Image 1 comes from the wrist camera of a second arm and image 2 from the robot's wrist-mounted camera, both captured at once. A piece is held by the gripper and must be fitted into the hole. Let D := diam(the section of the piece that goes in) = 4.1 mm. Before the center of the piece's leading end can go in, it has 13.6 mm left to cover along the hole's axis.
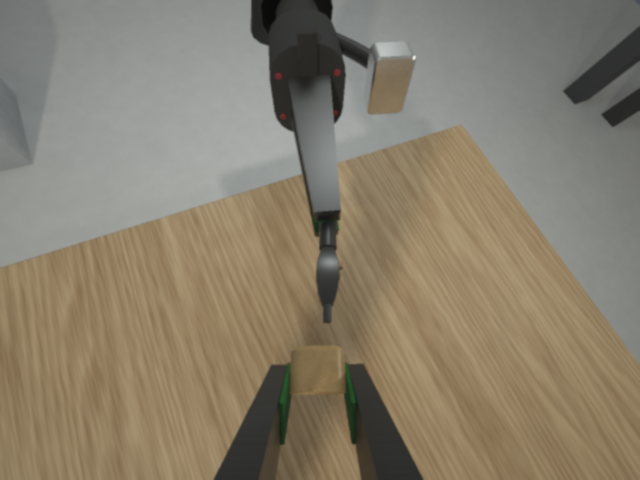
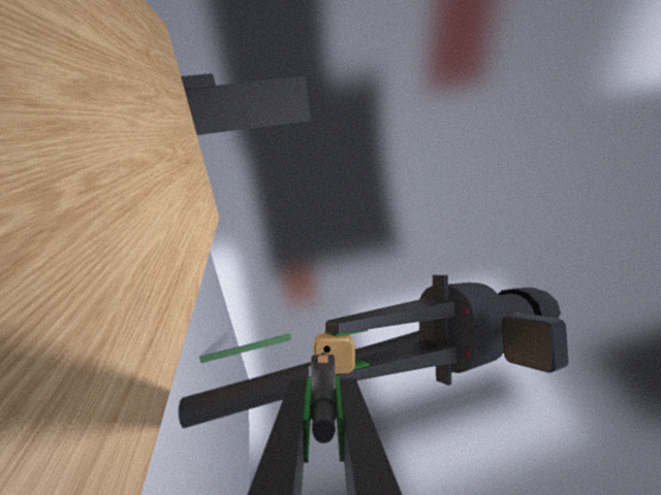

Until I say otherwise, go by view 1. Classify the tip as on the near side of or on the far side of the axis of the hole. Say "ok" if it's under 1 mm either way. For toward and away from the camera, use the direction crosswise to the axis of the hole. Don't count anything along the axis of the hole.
Far side

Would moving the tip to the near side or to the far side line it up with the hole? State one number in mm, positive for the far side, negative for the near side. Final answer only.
-2

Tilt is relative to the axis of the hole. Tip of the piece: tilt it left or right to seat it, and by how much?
Right by 2°

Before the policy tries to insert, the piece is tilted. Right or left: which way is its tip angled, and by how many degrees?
Left, 2 degrees

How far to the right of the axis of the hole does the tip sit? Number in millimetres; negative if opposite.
0

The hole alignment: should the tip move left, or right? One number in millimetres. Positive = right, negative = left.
0
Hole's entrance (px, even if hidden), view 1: (327, 352)
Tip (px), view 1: (327, 322)
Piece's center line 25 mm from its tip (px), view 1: (327, 273)
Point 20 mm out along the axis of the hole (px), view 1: (326, 307)
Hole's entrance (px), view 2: (326, 349)
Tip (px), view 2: (322, 355)
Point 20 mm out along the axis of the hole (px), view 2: (327, 359)
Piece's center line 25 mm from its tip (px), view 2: (323, 370)
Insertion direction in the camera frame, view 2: [-0.02, 0.07, 1.00]
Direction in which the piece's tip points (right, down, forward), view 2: [-0.02, 0.10, 0.99]
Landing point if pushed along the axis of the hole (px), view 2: (323, 349)
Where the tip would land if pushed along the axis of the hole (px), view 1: (327, 353)
